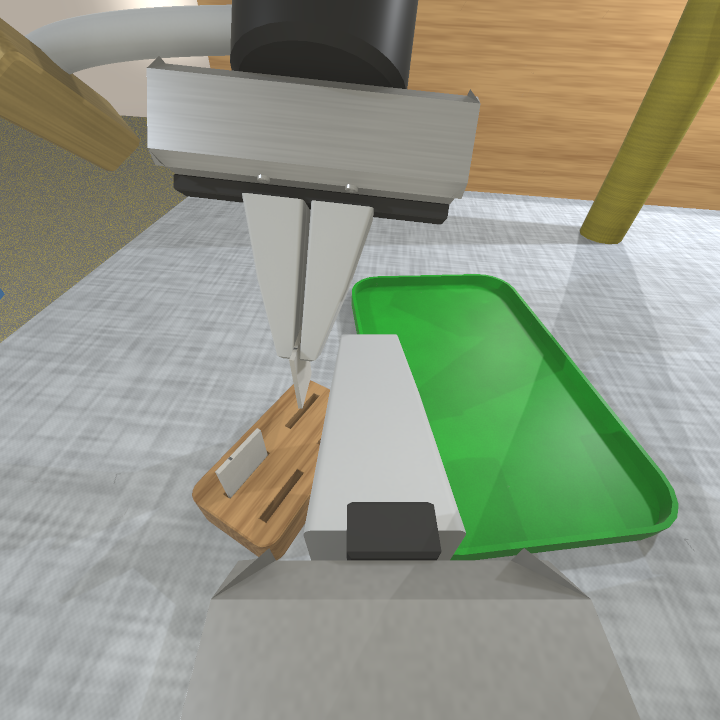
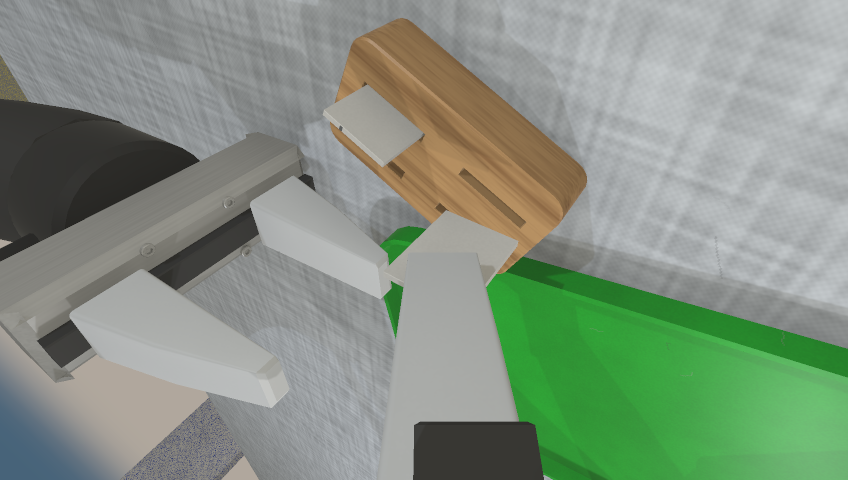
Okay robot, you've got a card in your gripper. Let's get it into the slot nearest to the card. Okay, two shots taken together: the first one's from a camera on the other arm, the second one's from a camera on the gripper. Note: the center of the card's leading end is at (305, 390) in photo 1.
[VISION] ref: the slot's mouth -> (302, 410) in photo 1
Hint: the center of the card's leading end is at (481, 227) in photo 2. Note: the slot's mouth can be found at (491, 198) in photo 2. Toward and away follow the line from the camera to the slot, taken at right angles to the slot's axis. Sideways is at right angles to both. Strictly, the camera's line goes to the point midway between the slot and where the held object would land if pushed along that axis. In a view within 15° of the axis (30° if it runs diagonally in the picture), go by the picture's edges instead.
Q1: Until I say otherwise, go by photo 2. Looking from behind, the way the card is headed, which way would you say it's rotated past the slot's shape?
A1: Counterclockwise.
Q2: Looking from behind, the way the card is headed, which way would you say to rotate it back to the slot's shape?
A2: Clockwise.
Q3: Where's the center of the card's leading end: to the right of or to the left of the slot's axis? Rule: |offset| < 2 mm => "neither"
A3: Right
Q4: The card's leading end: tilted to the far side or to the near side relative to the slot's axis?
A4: Far side
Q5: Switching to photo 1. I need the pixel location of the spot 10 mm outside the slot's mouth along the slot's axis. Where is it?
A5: (301, 397)
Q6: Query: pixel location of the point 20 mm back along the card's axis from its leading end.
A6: (300, 361)
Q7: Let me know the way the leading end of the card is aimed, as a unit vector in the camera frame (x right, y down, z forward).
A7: [0.00, 0.72, 0.70]
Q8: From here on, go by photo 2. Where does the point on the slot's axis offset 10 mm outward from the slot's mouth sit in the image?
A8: (475, 215)
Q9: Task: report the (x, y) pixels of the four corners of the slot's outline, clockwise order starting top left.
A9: (462, 167), (525, 222), (519, 228), (457, 174)
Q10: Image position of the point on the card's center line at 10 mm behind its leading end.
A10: (464, 246)
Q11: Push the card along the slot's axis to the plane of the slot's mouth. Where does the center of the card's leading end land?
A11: (500, 205)
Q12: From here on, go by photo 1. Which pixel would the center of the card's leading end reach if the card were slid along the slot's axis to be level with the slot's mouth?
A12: (306, 405)
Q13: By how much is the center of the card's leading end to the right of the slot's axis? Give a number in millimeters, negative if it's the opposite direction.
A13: 2.4
